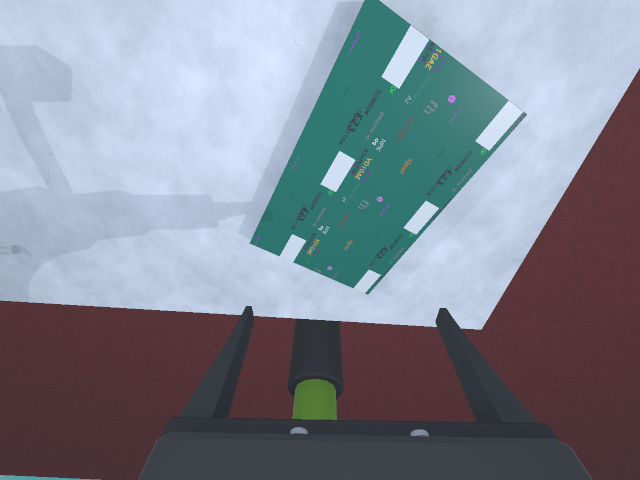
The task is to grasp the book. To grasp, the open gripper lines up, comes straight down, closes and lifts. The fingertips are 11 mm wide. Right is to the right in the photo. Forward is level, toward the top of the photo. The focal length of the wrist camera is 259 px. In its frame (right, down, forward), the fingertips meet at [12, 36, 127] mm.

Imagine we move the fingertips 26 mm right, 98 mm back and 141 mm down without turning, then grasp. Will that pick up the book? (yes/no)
no
